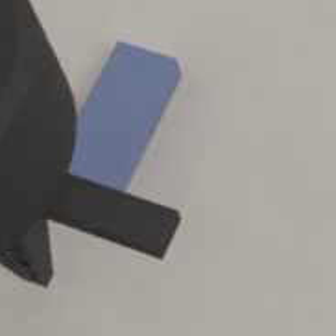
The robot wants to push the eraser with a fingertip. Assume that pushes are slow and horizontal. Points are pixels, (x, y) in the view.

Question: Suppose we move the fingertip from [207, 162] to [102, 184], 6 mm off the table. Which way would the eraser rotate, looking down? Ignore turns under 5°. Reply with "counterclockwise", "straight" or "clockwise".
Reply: clockwise
